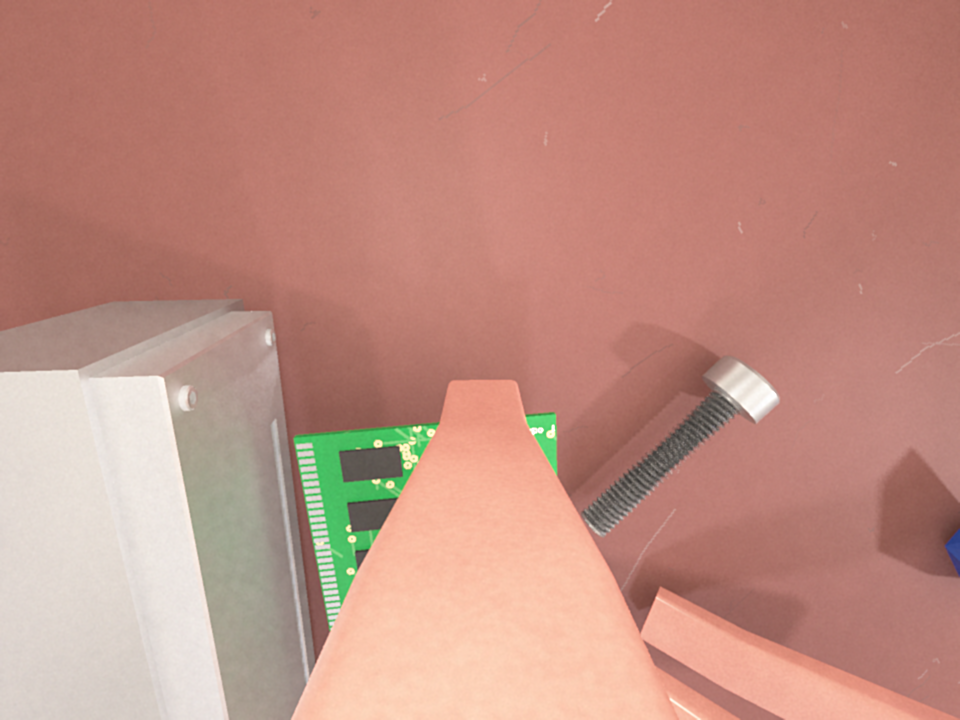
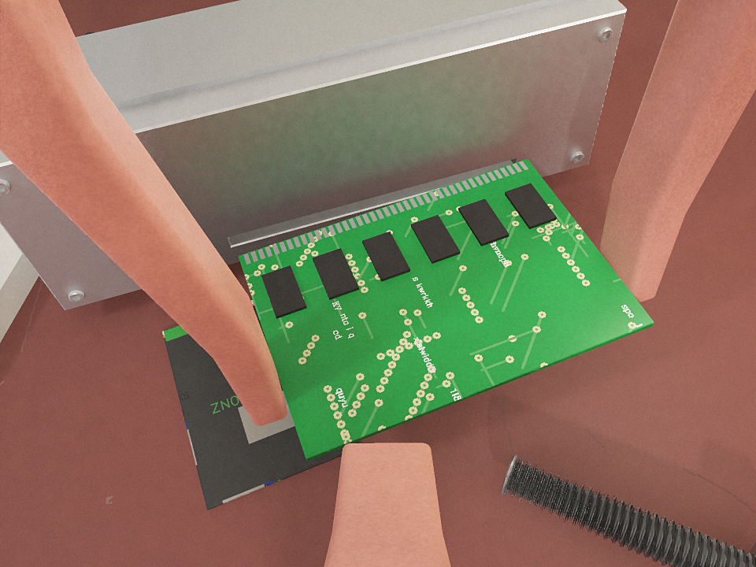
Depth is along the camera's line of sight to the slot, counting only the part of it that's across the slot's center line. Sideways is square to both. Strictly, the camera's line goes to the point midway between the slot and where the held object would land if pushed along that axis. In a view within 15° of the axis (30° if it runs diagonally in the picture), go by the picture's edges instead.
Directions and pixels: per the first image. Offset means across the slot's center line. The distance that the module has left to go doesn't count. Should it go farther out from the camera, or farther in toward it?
Farther out from the camera, 5 mm.
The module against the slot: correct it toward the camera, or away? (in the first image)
away
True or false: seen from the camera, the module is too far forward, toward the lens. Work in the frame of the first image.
True
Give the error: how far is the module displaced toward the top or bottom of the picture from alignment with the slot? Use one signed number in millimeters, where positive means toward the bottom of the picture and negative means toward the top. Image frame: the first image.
+4 mm
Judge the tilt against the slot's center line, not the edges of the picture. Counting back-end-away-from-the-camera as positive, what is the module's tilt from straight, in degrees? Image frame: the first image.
-2 degrees
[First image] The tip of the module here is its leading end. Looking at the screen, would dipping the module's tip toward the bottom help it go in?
No
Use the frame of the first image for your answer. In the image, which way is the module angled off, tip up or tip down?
Tip down
